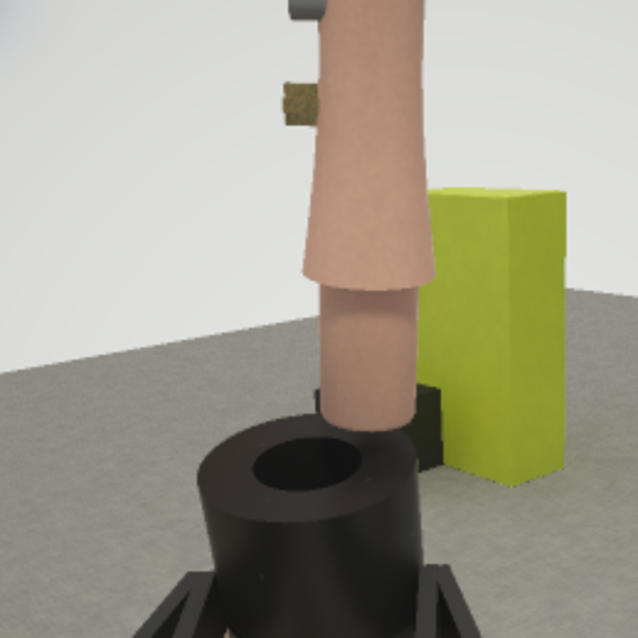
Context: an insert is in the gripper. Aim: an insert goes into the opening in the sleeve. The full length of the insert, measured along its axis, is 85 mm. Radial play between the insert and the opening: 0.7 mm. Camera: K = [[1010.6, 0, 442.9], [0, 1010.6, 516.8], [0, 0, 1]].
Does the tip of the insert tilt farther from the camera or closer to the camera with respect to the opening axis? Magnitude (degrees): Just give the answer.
4.4° closer
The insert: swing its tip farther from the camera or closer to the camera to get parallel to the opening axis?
Farther
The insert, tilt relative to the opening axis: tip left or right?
Left
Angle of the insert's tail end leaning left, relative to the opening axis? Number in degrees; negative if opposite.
-5.7
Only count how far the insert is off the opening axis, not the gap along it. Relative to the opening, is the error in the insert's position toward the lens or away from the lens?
Away from the lens
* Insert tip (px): (368, 414)
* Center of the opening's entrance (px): (307, 462)
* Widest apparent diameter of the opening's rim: 110 px
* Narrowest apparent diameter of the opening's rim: 53 px
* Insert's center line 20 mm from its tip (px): (369, 235)
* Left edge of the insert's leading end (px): (323, 414)
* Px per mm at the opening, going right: 9.1
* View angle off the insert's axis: 68.2°
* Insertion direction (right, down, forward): [0.05, 0.84, 0.54]
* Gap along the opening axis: 0.31 cm
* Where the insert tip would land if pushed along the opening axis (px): (370, 438)
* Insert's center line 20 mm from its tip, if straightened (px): (351, 239)
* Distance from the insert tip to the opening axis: 0.85 cm
